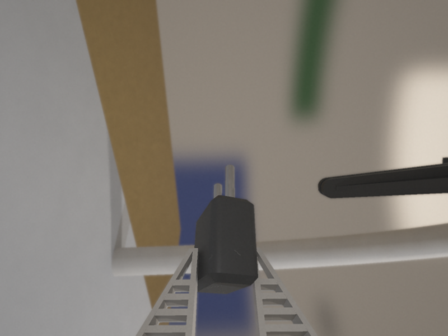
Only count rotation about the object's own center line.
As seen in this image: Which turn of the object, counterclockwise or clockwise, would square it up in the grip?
counterclockwise

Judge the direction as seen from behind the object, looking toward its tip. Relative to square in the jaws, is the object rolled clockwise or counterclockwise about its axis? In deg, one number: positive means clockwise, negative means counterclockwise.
19.2

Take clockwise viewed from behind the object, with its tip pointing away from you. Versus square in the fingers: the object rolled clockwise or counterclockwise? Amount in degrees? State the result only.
clockwise, 19.2°

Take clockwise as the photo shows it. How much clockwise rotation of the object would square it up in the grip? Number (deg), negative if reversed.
-19.2
